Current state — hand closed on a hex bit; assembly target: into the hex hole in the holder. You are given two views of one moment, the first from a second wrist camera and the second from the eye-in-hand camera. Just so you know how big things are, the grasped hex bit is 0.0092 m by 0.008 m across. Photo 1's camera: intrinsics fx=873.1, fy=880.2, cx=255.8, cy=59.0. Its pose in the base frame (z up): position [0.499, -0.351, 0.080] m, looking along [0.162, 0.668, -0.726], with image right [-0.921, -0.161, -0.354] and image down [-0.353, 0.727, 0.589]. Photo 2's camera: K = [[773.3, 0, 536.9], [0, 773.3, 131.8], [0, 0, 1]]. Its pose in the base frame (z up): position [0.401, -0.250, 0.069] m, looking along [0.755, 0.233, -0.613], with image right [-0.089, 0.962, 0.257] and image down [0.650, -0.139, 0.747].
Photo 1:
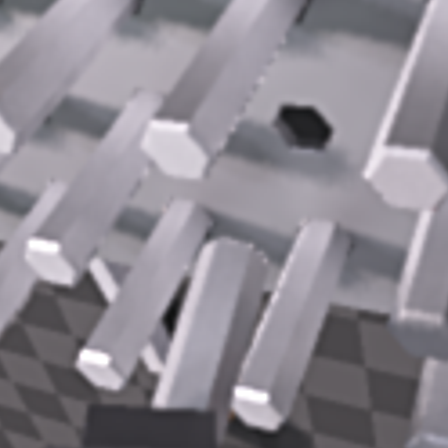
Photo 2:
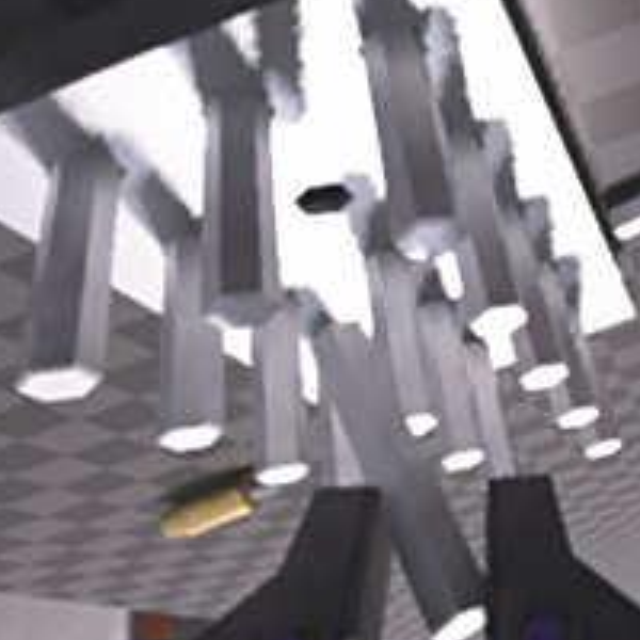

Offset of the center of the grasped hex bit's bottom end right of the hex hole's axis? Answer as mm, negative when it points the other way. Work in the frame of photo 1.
-0.8

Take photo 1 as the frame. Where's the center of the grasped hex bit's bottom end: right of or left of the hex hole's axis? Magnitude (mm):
Left, 0.8 mm

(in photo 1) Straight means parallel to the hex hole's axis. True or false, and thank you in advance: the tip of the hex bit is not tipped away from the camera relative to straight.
True

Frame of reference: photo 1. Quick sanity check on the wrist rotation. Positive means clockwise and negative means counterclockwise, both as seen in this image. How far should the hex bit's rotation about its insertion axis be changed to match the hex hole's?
-13.5°

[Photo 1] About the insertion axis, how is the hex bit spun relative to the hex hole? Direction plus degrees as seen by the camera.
CW 13.5°

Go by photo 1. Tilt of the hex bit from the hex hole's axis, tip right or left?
Left

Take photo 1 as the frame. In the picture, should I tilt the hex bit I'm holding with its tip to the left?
No
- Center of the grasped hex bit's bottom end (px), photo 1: [237, 251]
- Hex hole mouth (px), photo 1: [303, 129]
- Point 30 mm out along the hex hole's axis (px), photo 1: [228, 284]
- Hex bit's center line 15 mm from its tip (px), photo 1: [203, 365]
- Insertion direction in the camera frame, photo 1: [0.35, -0.59, 0.73]
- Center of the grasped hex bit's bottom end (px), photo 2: [337, 337]
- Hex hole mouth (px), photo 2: [323, 200]
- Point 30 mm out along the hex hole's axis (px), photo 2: [341, 365]
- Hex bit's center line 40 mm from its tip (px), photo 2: [453, 595]
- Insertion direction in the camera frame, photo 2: [-0.26, -0.75, 0.61]
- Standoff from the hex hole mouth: 25.1 mm
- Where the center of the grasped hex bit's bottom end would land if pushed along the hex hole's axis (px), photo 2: [322, 203]
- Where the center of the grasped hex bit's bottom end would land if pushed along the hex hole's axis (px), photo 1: [298, 126]

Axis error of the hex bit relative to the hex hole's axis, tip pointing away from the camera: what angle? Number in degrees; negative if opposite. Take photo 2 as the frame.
8.5

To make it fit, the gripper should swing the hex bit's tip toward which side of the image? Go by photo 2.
Right

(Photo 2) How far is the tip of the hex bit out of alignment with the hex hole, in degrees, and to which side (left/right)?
14.5 degrees, left
